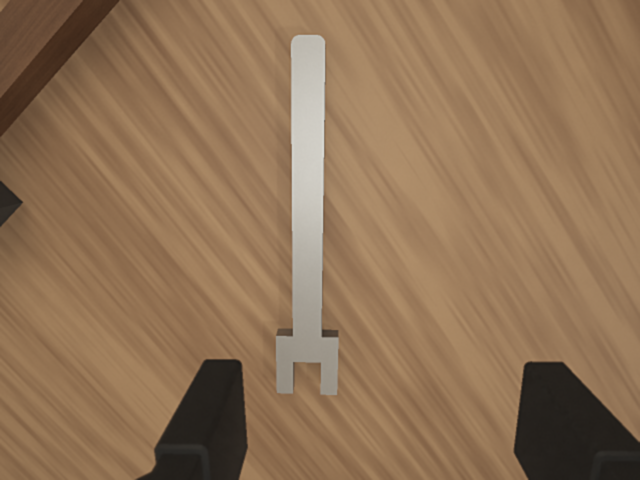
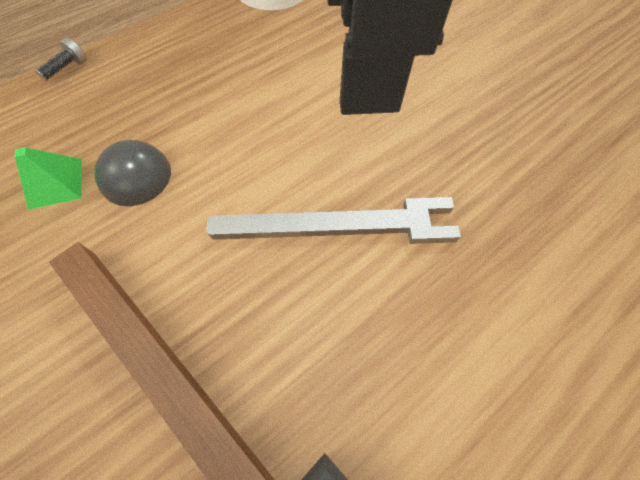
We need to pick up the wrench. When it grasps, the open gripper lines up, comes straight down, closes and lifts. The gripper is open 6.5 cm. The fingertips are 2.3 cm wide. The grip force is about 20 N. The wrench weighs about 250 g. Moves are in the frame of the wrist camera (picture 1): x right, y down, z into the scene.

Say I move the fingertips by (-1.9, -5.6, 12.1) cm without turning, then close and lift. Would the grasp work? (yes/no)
yes

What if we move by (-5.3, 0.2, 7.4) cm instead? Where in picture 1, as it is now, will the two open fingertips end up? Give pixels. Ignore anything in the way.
(148, 341) and (303, 342)

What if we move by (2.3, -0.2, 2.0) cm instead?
(338, 370) and (568, 372)

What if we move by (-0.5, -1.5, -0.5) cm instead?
(221, 350) and (507, 352)

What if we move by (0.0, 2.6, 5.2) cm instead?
(270, 421) and (450, 423)

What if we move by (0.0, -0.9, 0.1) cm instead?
(246, 369) and (515, 371)

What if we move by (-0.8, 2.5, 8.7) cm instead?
(260, 387) and (407, 388)

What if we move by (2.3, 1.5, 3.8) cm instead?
(335, 406) and (535, 409)
